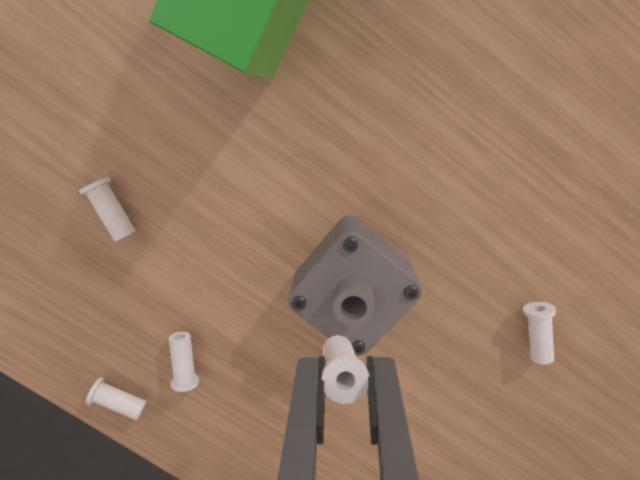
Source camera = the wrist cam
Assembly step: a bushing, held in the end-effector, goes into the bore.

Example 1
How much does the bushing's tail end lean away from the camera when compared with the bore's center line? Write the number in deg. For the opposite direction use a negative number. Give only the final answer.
-12
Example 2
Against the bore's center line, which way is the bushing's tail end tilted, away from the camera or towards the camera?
towards
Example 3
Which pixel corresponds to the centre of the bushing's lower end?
(337, 350)
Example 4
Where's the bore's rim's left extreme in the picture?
(340, 308)
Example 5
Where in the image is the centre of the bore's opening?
(353, 307)
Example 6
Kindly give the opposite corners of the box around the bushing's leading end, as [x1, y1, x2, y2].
[322, 335, 352, 364]
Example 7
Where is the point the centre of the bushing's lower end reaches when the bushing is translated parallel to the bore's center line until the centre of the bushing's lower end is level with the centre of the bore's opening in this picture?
(338, 314)
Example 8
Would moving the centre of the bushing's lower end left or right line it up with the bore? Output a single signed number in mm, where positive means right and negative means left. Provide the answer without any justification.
6
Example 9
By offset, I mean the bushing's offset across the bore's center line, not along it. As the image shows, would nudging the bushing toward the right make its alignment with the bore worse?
No
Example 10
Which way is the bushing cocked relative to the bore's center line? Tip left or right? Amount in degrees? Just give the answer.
6° left
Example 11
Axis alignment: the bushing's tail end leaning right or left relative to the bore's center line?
right
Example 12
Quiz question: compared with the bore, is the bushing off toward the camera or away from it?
Away from it
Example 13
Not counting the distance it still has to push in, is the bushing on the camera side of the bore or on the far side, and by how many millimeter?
On the far side, 3 mm.
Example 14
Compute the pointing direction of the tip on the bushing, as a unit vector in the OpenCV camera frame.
[-0.05, -0.10, 0.99]
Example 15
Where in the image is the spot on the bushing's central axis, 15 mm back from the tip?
(341, 365)
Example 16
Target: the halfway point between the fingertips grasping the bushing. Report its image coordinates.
(345, 365)
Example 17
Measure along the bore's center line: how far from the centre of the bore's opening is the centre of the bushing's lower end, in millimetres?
28 mm
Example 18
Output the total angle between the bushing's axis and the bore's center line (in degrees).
13
